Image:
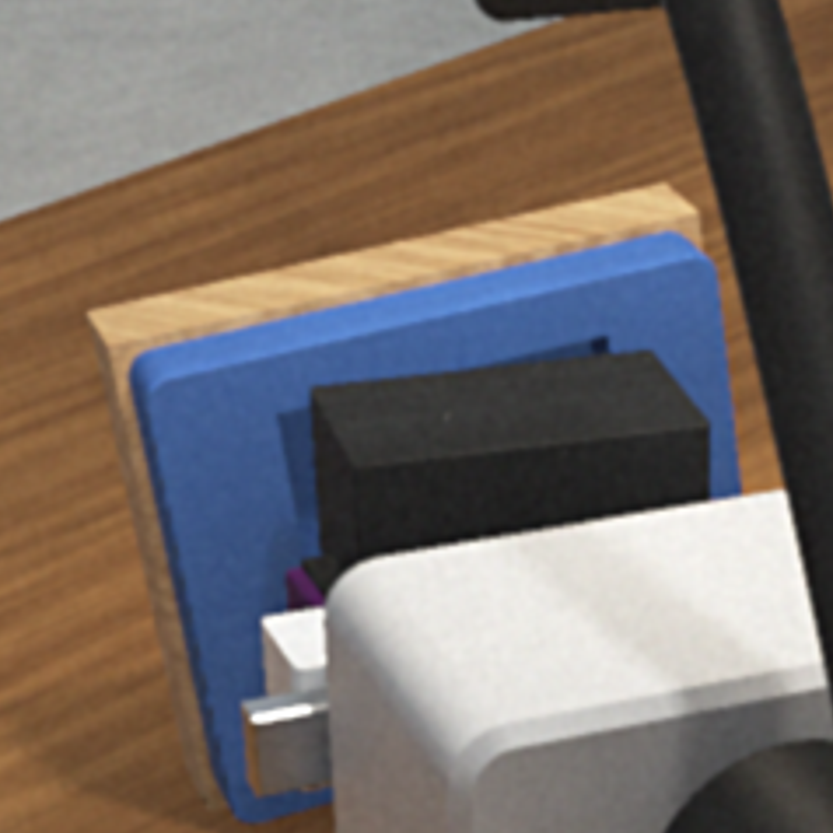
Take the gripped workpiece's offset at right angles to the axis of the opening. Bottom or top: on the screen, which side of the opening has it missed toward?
top
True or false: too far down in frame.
False
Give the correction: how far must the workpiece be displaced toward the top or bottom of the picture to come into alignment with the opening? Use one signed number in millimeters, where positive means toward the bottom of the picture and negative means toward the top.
+6.1 mm
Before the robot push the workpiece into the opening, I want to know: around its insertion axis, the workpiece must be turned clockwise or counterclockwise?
Counterclockwise
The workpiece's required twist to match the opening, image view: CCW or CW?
CCW
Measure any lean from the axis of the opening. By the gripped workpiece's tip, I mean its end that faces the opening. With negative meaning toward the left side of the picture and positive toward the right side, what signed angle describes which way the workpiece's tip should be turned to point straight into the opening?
-3°
